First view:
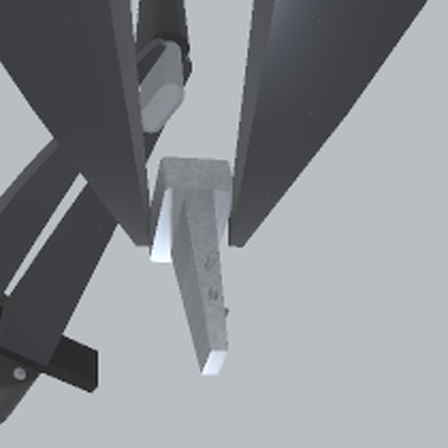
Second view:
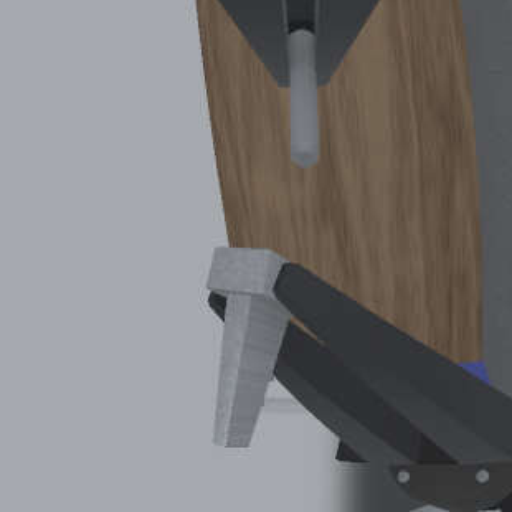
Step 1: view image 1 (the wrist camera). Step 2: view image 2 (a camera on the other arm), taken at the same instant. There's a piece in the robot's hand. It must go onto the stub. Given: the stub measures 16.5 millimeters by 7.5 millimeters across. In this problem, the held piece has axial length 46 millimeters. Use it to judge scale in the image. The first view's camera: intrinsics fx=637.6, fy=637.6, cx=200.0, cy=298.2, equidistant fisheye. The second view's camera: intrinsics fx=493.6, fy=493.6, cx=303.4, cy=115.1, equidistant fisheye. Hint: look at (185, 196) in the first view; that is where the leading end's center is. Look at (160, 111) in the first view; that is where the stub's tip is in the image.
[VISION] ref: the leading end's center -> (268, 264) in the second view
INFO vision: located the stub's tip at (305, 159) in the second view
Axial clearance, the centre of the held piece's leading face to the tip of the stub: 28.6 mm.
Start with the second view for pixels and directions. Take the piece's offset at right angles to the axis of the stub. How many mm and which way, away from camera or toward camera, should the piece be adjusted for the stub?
3.2 mm away from the camera.
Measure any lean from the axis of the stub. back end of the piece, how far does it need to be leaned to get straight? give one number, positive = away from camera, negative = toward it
+7°
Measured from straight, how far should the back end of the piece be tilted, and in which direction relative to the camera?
7°, away from the camera
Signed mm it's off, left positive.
9.9 mm
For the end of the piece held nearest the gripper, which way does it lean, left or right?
left
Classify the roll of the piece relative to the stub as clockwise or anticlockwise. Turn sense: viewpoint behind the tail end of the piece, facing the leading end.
Anticlockwise
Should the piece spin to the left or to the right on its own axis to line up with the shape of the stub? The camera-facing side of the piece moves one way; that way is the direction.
Right
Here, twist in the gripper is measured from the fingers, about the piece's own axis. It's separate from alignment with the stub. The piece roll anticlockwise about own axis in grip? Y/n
No
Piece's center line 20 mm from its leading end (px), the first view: (197, 260)
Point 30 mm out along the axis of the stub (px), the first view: (161, 168)
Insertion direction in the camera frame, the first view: [-0.05, -0.68, 0.73]
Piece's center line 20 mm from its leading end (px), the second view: (252, 342)
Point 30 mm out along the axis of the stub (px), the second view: (308, 270)
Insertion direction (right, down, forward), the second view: [-0.03, -0.91, 0.42]
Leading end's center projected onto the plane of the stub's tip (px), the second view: (268, 156)
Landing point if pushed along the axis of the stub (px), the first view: (182, 139)
